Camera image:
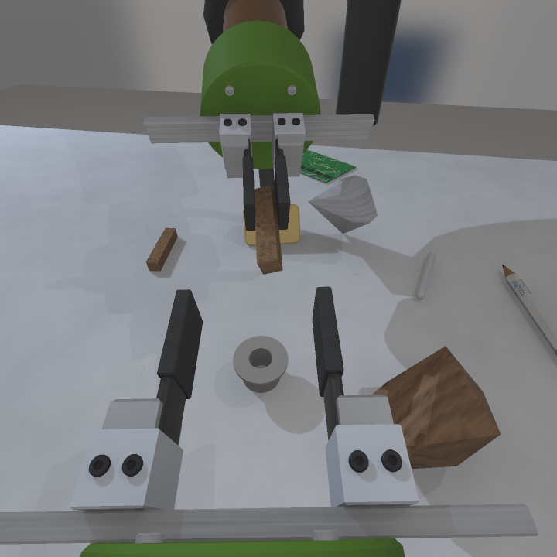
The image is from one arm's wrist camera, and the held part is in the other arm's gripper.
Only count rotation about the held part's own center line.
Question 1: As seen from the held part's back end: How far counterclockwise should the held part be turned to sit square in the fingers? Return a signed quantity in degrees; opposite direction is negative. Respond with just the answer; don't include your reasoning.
+17
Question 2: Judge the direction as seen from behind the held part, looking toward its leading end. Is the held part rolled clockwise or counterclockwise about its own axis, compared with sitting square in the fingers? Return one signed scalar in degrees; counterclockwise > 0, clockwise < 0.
-17
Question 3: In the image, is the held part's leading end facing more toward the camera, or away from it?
Toward
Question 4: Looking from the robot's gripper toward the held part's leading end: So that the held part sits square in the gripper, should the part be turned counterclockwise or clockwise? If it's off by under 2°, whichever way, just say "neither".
Counterclockwise
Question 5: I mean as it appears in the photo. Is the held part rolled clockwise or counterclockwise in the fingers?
Counterclockwise
